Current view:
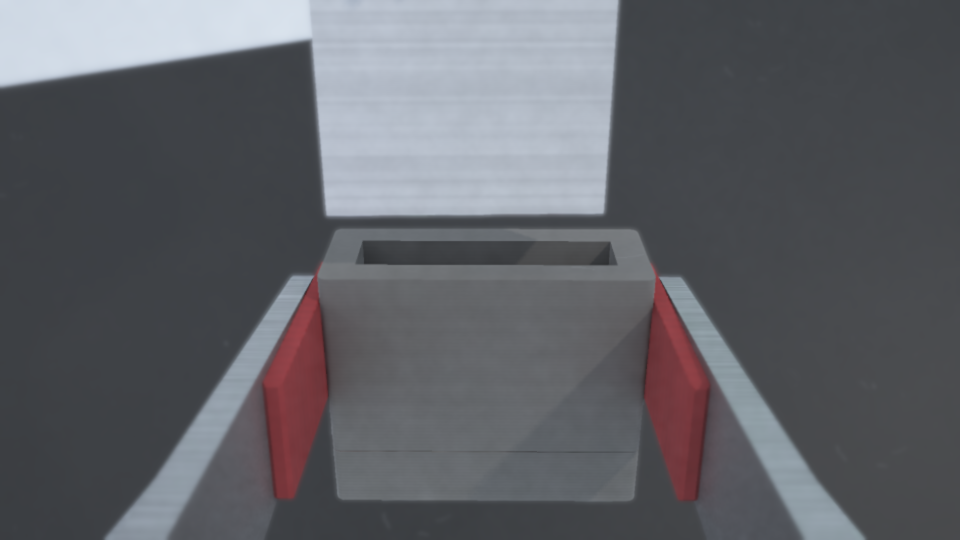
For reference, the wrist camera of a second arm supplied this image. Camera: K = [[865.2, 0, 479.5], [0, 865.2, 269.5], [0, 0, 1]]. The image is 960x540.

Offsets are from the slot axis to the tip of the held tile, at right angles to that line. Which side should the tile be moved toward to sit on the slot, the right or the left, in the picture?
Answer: right
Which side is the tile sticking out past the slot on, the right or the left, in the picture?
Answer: left
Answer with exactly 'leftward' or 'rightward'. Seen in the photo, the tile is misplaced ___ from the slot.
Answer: leftward
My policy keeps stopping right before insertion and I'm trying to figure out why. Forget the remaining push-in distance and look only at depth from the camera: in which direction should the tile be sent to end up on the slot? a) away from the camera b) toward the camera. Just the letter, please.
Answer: a
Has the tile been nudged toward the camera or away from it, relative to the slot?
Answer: Toward it
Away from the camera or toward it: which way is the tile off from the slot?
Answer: toward
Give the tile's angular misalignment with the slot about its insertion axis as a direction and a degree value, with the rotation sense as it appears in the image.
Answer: anticlockwise 2 deg
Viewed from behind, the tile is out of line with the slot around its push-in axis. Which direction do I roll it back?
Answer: Clockwise
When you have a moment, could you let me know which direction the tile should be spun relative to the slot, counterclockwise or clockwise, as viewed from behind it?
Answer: Clockwise
